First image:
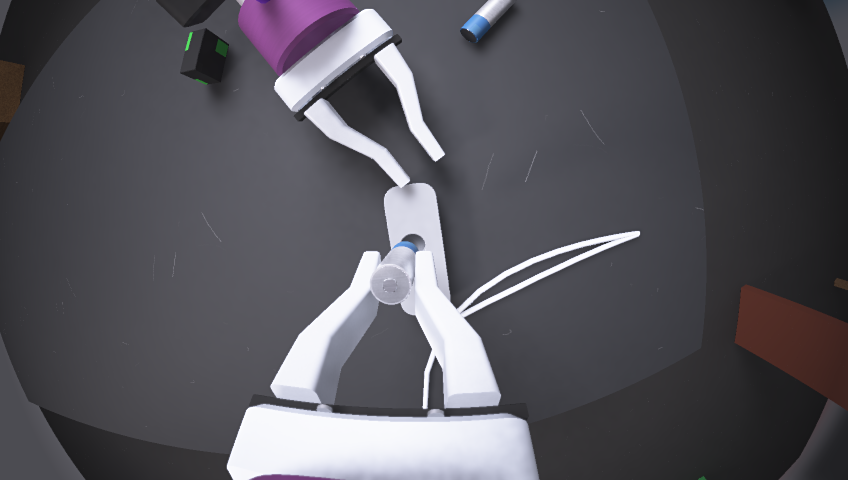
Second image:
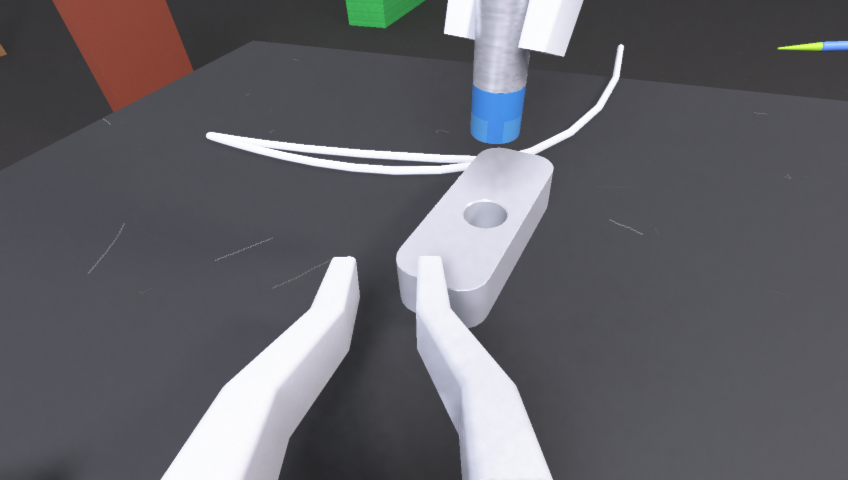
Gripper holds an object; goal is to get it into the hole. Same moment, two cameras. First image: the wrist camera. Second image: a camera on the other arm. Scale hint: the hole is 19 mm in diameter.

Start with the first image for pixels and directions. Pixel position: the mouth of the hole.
[412, 246]

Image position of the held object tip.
[405, 255]

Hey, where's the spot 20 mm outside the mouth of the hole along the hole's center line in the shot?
[411, 251]

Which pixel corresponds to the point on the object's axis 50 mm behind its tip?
[394, 276]

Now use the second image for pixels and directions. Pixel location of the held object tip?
[494, 132]

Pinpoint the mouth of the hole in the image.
[485, 213]

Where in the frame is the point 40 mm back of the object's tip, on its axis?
[505, 18]

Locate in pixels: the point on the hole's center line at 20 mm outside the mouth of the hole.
[486, 175]

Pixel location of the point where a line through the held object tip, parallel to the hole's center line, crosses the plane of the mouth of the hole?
[490, 217]

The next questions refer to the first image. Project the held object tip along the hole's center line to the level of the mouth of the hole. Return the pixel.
[408, 245]

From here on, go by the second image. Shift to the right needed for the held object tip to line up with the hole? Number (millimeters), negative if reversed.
-2

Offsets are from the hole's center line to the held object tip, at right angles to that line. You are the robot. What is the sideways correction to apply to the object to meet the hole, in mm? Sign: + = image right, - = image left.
-2 mm

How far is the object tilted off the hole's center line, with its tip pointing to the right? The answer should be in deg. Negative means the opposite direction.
-2

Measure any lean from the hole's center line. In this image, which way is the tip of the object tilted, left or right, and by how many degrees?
Left, 2 degrees

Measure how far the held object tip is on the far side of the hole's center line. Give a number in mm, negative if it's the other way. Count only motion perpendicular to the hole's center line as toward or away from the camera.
-3

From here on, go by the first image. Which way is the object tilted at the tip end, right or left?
Right
